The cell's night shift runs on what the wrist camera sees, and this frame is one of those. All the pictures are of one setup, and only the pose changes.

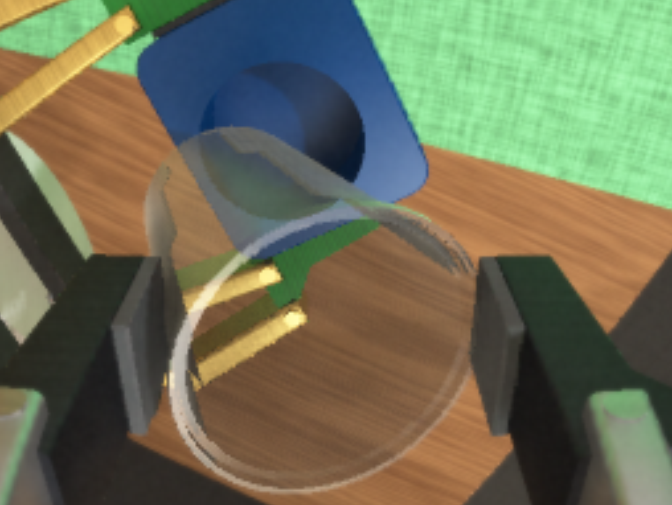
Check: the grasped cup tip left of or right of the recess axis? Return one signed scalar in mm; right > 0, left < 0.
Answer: -7.0
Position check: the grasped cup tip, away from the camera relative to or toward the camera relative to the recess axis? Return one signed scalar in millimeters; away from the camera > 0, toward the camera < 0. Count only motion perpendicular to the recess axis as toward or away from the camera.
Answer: 5.6

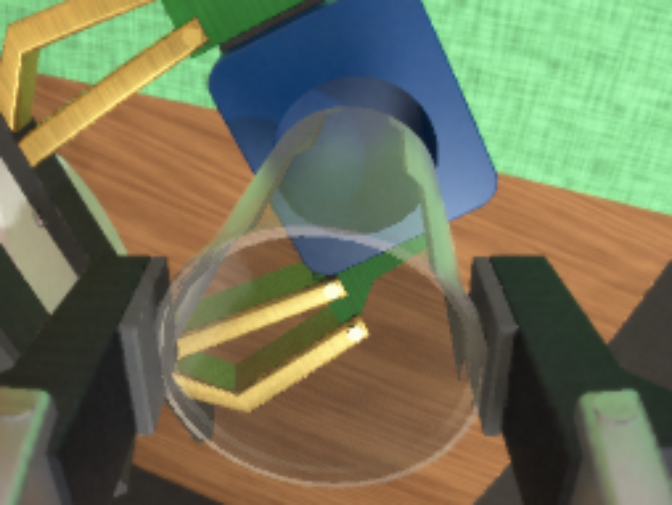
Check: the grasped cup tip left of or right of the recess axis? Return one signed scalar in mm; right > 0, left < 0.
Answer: -2.5
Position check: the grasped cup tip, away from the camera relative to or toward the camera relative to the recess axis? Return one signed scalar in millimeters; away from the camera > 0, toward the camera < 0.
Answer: -3.7
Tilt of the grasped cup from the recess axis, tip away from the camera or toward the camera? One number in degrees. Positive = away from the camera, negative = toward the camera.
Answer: -4

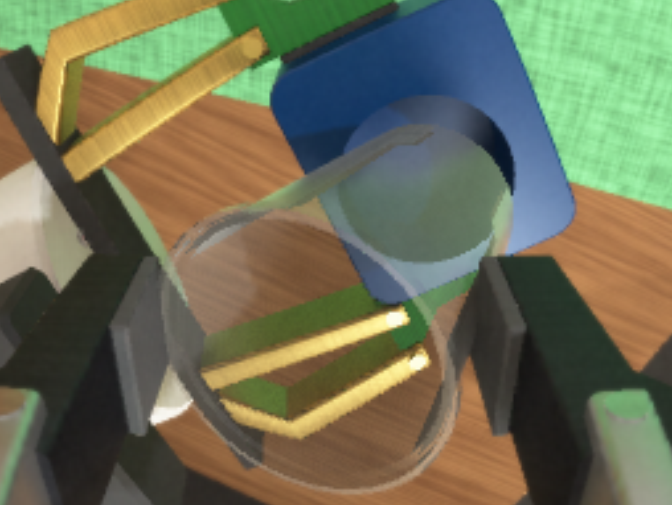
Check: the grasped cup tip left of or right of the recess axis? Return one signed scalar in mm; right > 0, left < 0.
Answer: -1.5
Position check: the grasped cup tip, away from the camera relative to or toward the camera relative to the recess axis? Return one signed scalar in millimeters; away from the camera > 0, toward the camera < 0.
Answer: -2.0

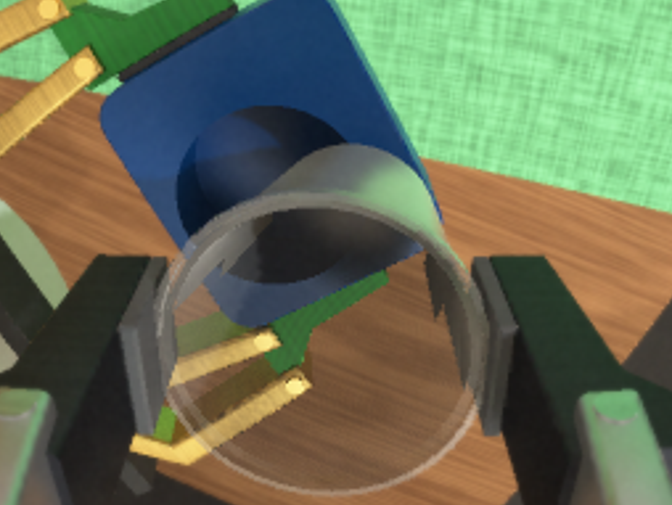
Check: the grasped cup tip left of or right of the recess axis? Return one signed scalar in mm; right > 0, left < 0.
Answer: 16.9
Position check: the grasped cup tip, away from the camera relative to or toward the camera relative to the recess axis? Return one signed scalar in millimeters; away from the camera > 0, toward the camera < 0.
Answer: 3.5
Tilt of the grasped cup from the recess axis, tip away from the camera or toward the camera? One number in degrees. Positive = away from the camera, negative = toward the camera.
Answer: 6

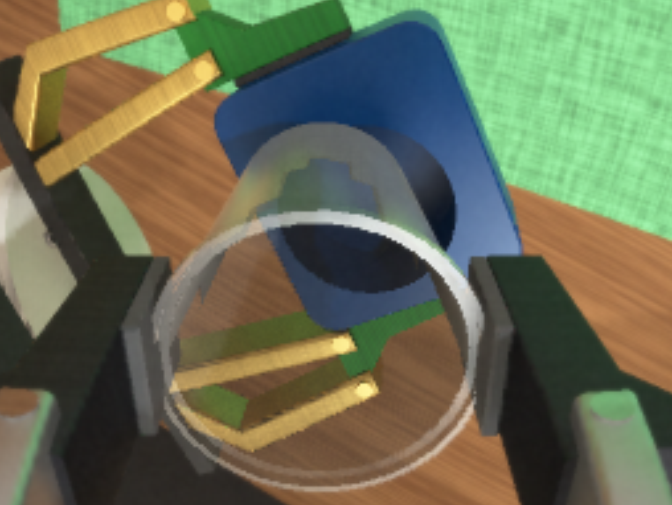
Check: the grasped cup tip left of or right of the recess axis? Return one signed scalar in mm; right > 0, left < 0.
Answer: -9.0
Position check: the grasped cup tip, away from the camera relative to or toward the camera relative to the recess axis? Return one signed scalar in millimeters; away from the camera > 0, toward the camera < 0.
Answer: -4.1

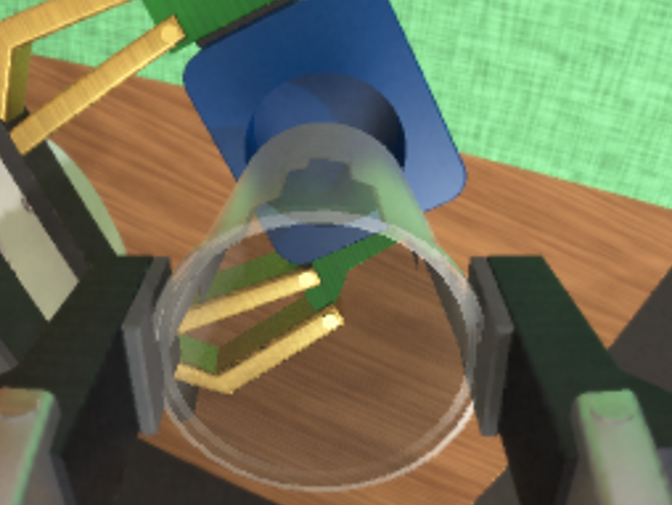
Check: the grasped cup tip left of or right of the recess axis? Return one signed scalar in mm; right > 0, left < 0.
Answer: 0.0
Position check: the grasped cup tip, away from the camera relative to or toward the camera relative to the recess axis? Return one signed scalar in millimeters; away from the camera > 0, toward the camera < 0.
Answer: 0.0
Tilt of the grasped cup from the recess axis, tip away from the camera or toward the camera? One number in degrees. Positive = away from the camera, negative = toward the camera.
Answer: 0

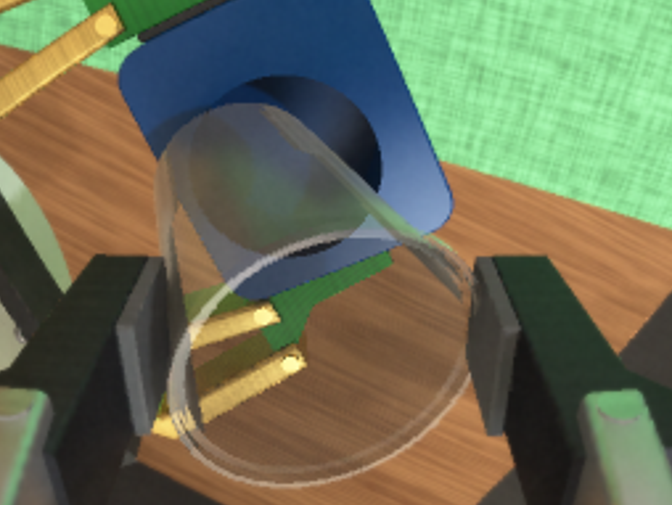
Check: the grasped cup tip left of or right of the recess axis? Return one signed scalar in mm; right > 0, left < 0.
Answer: -7.9
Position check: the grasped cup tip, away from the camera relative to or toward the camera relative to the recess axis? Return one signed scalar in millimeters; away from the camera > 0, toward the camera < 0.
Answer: 2.7
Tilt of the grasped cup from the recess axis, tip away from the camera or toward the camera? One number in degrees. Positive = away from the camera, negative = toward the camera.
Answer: -2

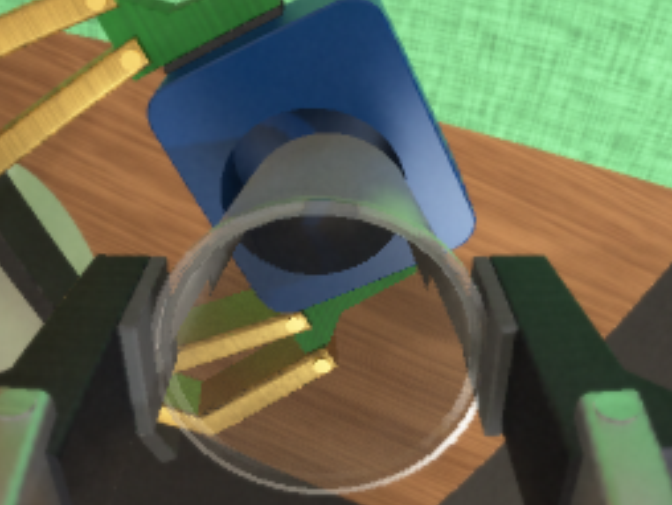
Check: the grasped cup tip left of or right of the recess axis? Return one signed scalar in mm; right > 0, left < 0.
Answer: 3.1
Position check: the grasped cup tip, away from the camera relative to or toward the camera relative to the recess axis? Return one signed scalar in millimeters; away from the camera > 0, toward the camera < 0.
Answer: 0.2
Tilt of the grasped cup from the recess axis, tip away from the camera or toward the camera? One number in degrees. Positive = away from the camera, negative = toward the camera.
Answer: 8
